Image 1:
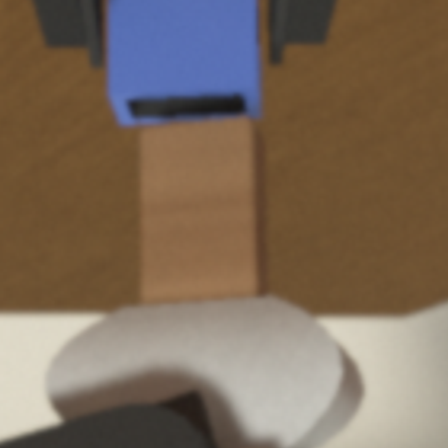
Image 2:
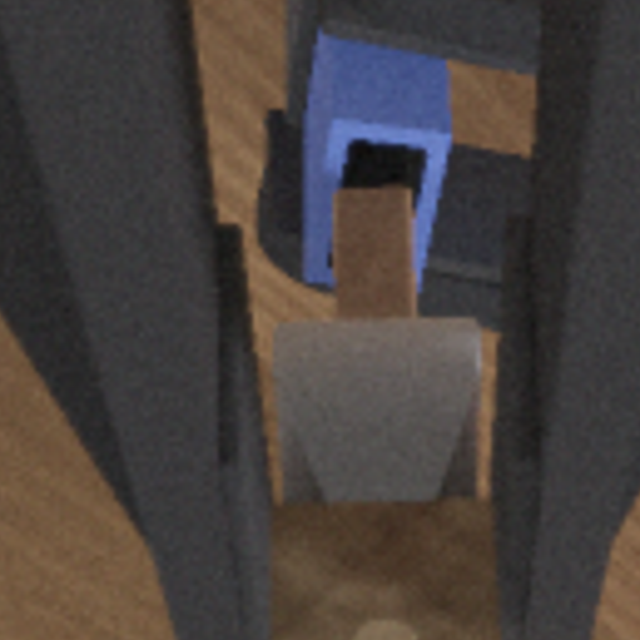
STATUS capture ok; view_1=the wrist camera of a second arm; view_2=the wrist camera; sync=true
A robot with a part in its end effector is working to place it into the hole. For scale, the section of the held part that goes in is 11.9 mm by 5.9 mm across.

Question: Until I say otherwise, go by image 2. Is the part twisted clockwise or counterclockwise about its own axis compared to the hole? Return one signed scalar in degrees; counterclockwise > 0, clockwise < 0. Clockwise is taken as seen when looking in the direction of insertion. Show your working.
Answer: Across its tip, its midline runs from x=336, y=251 to x=410, y=249
Matched to the hole, that would run from x=337, y=245 to x=410, y=254
So it's rolled about 10° counterclockwise
Answer: 10
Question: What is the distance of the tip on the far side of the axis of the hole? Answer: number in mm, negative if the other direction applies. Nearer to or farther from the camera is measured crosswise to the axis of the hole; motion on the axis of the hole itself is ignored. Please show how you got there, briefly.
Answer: Image 2: tip at x=373, y=250, hole at x=376, y=210
Image 1: tip at x=202, y=131, hole at x=187, y=106
Let g be the gap along the axis, d the offset away from image 2's camera, and s the offset to the right in image 2
s ≈ -0.3 mm
In image 2 it looks 2.8 mm out along the axis: 0.62 g + 0.78 d = 2.8
In image 1 it looks 2.5 mm out along the axis: 0.94 g - 0.09 d - 0.33 s = 2.5
Solving: g = 2.7 mm, d = 1.4 mm
Answer: 1.4
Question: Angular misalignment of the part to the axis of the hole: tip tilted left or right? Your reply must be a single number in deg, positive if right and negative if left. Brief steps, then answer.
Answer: Tip at x=373, y=250
30 mm back along its center line: x=382, y=541
If it were straight, that would be at x=382, y=541
The difference has a component of 0.7 px left
At about 14.33 px/mm, that's 0.7 / 14.33 = 0.0 mm
Its back end leans asin(0.0 / 30) = 0° that way
Answer: 0
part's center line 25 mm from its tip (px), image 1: x=207, y=374
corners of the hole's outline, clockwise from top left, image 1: x=124, y=98, x=244, y=93, x=247, y=114, x=132, y=119
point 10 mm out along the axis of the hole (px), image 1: x=188, y=201
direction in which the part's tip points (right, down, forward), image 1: [-0.02, -0.98, 0.20]
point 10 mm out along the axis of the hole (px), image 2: x=379, y=300
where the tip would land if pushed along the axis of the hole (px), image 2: x=373, y=226
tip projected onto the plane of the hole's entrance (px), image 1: x=201, y=106
